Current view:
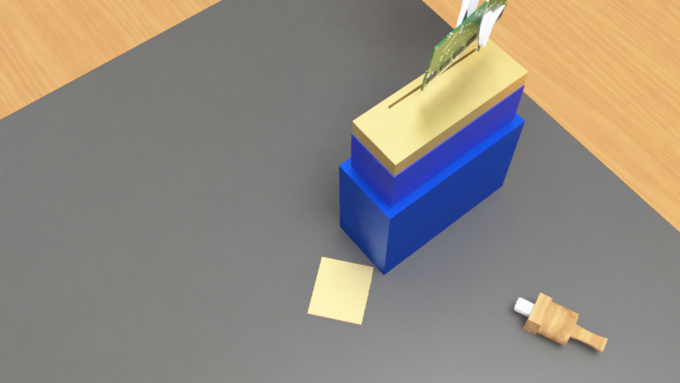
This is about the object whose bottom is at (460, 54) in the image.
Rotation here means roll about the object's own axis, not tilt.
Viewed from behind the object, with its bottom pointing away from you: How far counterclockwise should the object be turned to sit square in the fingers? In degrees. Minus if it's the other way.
+26
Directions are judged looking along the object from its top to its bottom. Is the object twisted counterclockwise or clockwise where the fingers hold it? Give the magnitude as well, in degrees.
26° clockwise
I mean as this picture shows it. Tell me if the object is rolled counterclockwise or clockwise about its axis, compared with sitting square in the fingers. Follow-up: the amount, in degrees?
26° clockwise
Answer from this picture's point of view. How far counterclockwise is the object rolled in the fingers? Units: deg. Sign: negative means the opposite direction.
-26
